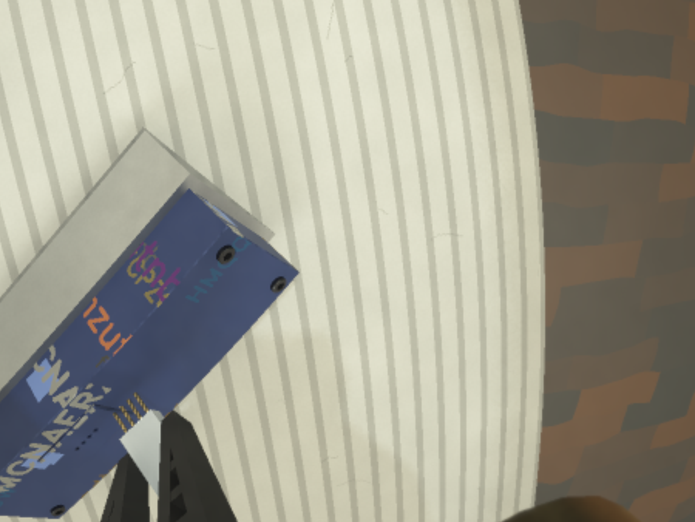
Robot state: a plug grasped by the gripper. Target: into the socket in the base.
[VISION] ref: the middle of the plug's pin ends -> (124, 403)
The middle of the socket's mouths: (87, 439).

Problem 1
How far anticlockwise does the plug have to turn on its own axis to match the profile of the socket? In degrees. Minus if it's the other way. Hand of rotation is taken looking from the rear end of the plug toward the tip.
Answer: 1

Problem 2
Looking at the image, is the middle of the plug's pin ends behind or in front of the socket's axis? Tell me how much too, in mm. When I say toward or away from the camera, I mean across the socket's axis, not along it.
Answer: In front, 9.0 mm
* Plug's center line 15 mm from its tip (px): (156, 449)
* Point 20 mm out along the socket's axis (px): (124, 500)
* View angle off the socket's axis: 61 degrees
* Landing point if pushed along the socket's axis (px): (121, 399)
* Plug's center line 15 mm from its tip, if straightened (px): (155, 448)
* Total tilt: 2 degrees
